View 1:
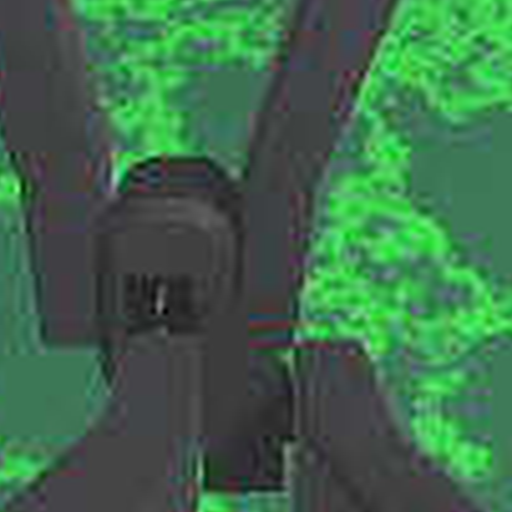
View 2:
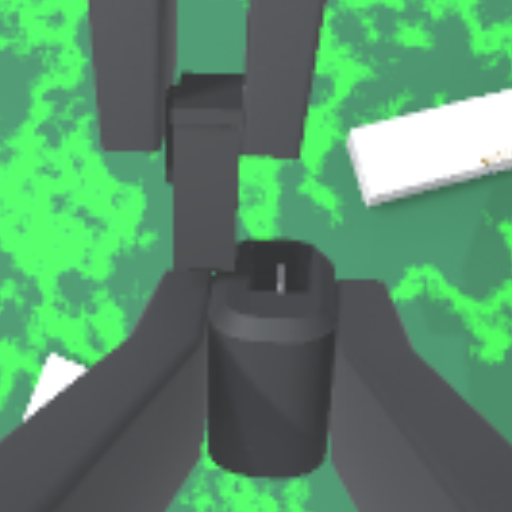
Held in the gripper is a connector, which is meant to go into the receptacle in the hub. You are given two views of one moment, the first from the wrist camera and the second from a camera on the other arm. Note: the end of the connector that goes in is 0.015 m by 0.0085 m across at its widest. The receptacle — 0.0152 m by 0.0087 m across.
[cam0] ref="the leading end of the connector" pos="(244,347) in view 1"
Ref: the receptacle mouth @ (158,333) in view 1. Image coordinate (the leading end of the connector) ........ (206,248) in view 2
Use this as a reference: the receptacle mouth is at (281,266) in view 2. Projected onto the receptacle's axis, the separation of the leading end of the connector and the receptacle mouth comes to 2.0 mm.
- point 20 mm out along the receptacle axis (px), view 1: (146,399)
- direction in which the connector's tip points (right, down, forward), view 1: [-0.10, -0.43, 0.90]
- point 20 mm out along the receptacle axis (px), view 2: (289,132)
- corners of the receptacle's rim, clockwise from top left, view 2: (253,242), (311,245), (312,293), (248,290)
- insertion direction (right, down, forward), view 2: [-0.09, 0.85, 0.52]
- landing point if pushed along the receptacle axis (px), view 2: (205,260)
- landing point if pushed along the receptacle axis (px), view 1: (244,341)
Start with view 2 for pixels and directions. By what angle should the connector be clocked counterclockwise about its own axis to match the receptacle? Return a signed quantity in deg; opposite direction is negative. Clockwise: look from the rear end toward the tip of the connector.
-2
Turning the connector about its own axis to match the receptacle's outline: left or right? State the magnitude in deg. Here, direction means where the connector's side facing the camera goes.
left, 2 degrees
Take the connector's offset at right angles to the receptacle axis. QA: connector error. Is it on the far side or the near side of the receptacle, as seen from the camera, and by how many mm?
Far side, 1.1 mm
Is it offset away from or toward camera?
Away
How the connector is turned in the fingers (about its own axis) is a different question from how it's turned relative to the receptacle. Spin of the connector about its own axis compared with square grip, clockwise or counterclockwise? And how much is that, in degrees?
counterclockwise, 2 degrees
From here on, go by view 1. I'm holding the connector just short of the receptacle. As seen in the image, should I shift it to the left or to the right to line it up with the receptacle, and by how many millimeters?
To the left, 10.8 mm
